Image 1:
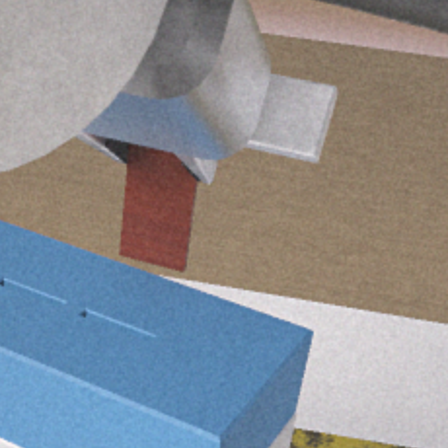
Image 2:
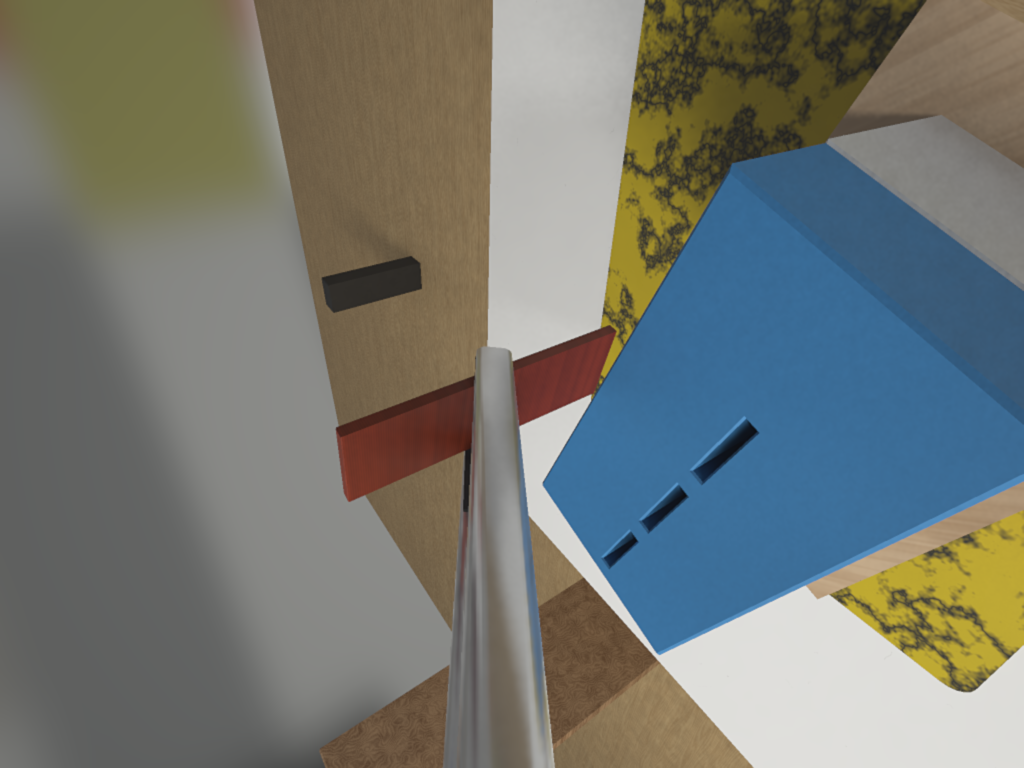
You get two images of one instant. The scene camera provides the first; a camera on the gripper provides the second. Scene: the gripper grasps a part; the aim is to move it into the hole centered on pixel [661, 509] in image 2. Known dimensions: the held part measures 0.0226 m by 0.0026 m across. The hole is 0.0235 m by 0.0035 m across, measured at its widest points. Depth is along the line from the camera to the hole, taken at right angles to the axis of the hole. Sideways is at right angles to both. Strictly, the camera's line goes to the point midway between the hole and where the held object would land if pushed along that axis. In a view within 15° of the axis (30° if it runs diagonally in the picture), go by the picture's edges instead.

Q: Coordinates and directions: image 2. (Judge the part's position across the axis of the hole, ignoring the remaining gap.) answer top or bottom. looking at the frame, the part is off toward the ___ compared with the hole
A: top
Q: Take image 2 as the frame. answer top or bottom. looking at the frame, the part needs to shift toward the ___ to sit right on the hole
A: bottom
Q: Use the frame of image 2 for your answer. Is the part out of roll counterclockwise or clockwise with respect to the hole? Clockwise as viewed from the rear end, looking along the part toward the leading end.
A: counterclockwise
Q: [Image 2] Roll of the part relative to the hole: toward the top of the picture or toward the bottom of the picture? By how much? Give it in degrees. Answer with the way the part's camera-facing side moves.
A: up, 8°
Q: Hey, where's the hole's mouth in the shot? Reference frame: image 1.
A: x=31, y=292
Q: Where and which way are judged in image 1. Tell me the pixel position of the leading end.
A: x=152, y=262
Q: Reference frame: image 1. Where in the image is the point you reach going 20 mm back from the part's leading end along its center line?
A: x=158, y=206
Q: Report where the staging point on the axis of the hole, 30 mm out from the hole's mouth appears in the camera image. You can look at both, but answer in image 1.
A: x=33, y=203
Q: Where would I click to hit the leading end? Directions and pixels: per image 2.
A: x=602, y=360
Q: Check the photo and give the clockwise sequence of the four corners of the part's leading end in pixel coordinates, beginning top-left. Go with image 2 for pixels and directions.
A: x=610, y=324, x=617, y=330, x=594, y=393, x=588, y=386
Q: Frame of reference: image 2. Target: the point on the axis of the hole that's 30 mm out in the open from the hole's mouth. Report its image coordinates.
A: x=576, y=563
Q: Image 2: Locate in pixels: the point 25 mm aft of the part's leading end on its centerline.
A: x=524, y=392
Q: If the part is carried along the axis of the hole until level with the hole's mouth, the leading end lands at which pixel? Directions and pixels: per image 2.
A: x=609, y=357
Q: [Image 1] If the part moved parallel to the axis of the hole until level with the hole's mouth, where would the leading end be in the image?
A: x=151, y=269
